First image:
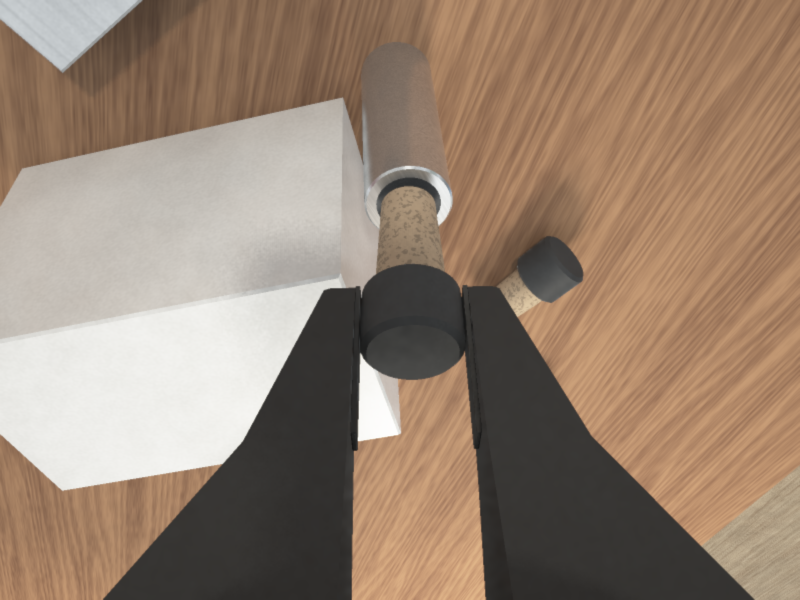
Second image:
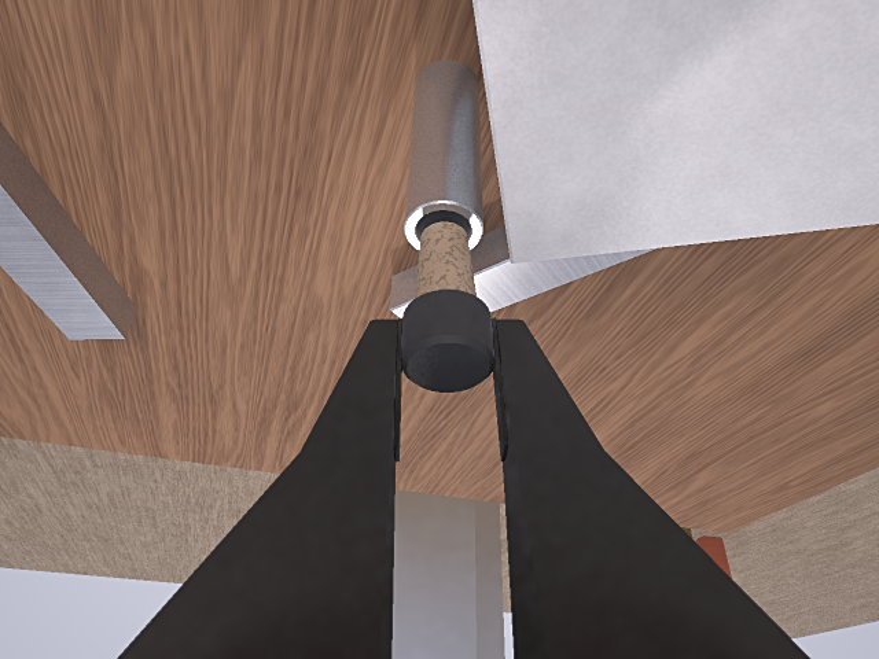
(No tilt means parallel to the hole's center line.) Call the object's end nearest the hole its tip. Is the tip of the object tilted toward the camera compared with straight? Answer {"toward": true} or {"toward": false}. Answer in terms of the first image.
{"toward": true}
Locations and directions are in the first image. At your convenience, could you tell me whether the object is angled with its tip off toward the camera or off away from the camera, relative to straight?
Toward
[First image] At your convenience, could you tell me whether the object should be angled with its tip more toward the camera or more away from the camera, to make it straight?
Away
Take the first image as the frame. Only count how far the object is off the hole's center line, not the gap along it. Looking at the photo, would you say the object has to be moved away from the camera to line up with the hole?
Yes
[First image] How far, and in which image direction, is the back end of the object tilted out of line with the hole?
3° to the left
